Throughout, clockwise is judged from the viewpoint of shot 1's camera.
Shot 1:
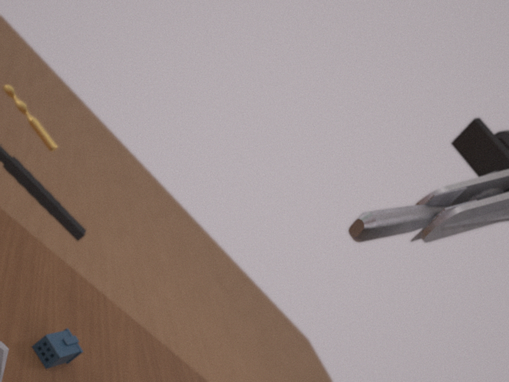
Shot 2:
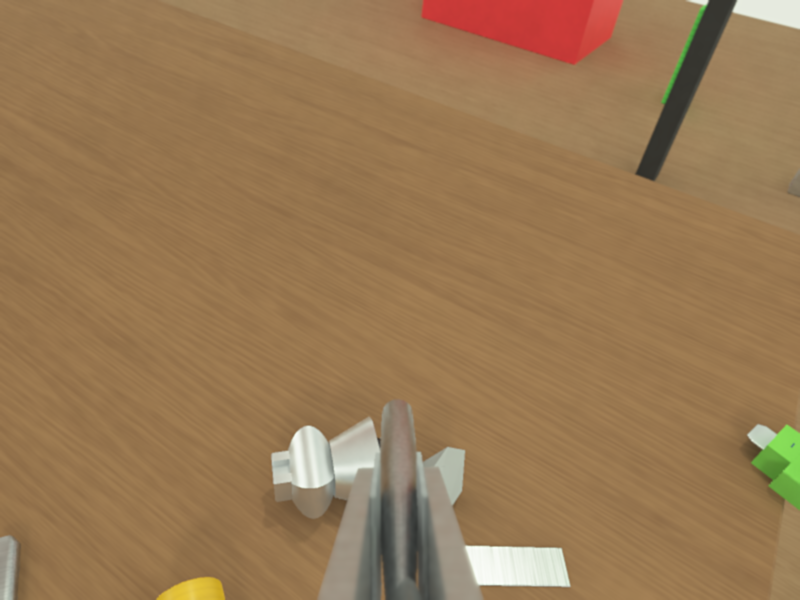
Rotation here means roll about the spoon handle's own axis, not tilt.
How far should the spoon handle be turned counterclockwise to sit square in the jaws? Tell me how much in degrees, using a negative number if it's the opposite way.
-5
